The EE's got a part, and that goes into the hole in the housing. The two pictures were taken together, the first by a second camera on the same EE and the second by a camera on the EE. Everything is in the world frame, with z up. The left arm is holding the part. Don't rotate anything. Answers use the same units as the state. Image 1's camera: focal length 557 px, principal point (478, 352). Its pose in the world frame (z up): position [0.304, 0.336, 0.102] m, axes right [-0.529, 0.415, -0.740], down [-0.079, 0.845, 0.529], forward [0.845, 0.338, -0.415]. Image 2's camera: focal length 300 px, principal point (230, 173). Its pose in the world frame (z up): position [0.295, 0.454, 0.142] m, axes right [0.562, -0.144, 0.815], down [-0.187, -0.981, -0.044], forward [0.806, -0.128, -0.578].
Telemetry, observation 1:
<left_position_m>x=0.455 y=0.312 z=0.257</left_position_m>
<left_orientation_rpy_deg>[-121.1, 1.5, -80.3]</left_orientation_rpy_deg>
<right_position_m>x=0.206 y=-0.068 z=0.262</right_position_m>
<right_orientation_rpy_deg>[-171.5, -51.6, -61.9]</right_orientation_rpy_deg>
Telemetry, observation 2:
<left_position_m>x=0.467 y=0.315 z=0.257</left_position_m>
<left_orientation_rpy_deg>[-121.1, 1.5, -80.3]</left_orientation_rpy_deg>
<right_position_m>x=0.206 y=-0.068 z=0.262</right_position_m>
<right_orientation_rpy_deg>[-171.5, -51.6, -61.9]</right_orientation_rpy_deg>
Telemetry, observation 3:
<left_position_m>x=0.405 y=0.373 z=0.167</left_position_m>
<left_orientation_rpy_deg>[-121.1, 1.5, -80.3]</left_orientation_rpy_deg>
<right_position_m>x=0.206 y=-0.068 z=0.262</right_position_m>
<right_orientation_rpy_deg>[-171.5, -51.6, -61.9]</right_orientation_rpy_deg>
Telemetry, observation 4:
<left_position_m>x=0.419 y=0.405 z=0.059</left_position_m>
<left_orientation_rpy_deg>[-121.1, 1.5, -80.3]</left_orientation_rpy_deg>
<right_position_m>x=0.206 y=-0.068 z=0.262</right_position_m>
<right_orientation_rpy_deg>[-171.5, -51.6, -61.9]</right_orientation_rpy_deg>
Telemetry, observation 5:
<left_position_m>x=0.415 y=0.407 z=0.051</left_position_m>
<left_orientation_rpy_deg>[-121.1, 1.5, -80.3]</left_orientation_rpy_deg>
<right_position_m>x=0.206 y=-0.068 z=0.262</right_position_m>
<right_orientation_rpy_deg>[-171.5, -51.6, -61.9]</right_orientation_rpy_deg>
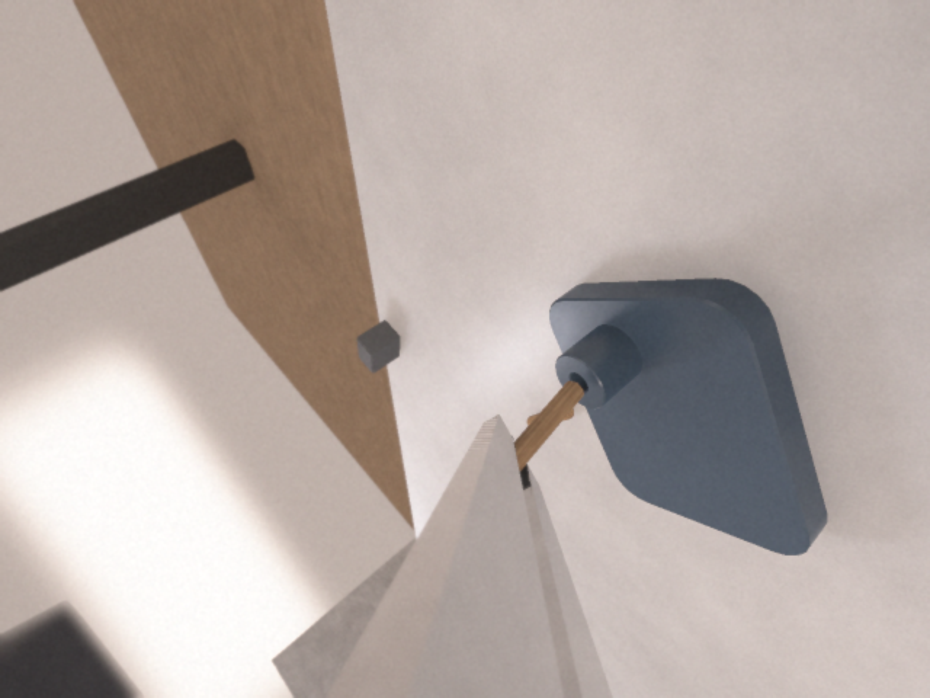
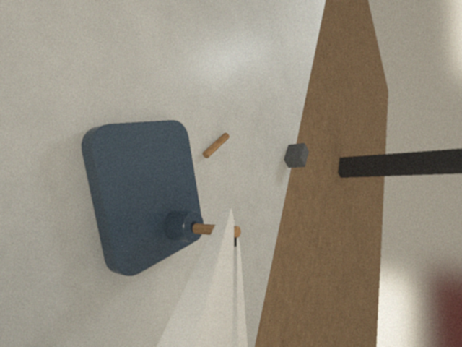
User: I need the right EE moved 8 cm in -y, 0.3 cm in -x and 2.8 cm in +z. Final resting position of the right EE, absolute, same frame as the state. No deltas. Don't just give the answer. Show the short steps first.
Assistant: Now at x=0.206 y=-0.068 z=0.262
Move by x=-0.003 y=-0.080 z=0.028
x: 0.206 - 0.003 = 0.203
y: -0.068 - 0.080 = -0.148
z: 0.262 + 0.028 = 0.290
=> x=0.203 y=-0.148 z=0.290

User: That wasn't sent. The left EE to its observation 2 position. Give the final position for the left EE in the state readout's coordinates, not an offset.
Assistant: x=0.467 y=0.315 z=0.257

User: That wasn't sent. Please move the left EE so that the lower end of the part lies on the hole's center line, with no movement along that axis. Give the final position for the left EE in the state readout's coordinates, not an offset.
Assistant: x=0.417 y=0.407 z=0.051
